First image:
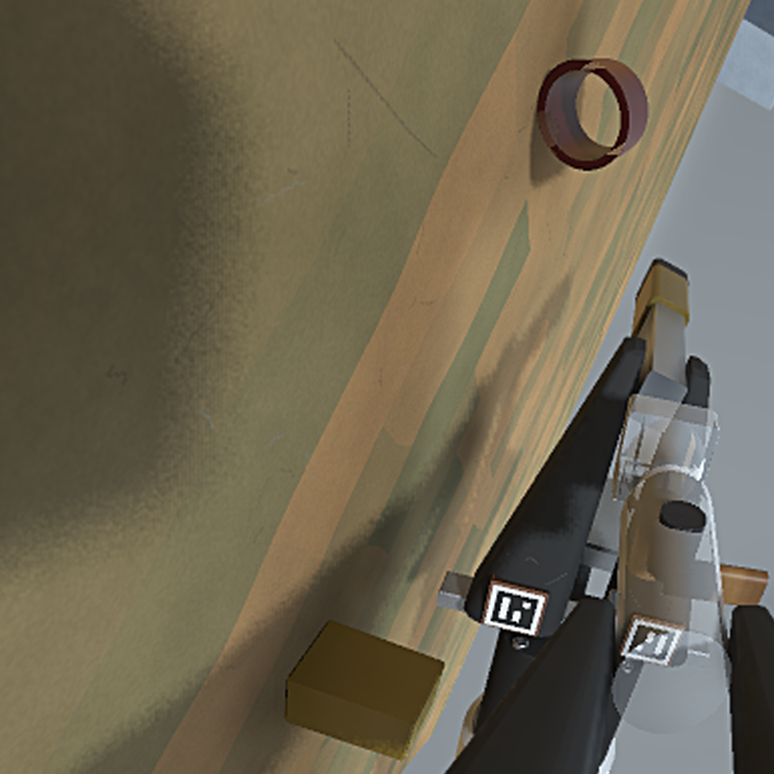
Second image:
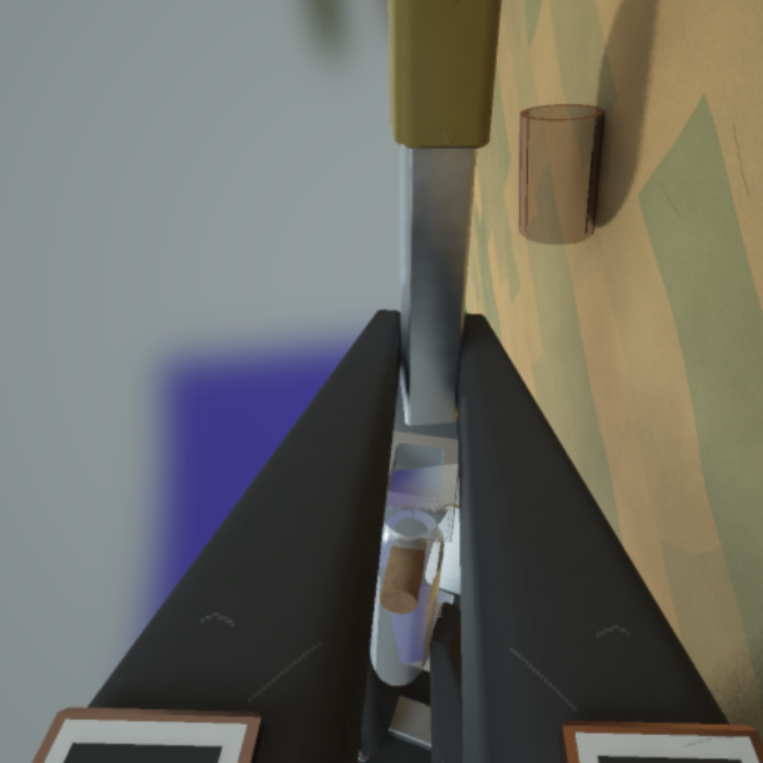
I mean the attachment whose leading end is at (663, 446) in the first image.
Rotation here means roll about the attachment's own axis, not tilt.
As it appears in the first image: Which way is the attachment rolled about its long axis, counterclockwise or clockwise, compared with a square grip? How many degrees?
clockwise, 11.6°

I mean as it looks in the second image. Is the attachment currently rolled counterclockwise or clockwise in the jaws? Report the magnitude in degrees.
counterclockwise, 11.6°

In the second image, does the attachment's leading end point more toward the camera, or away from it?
toward

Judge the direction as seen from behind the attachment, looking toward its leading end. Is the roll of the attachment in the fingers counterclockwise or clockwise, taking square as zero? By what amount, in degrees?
clockwise, 11.6°
